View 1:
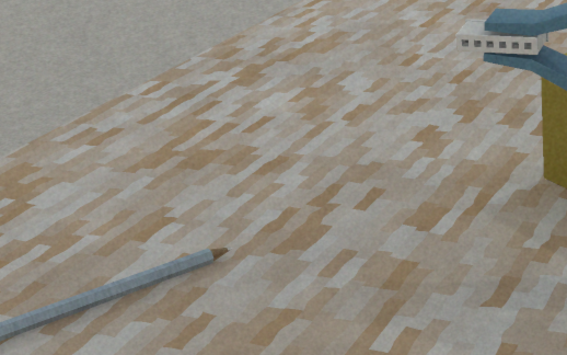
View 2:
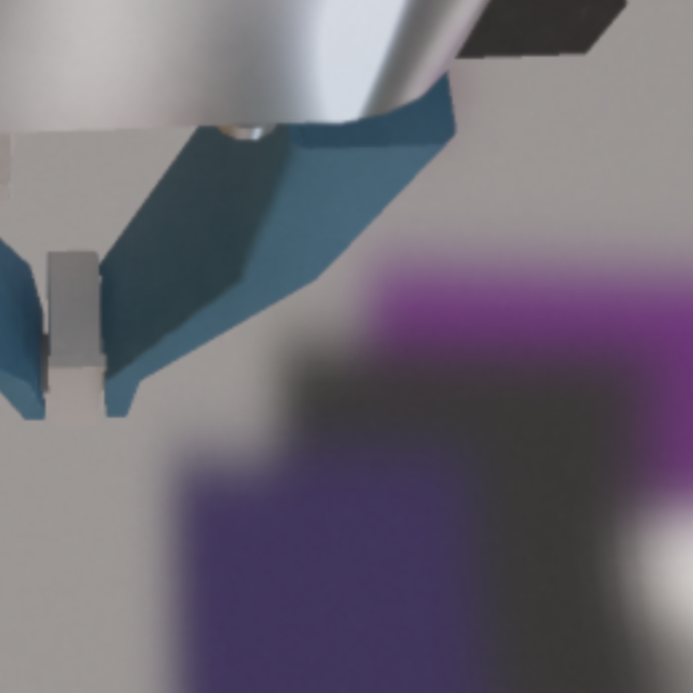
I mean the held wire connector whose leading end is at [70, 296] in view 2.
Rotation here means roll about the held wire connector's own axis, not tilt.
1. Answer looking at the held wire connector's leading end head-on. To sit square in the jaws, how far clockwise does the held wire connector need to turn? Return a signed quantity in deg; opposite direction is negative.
4
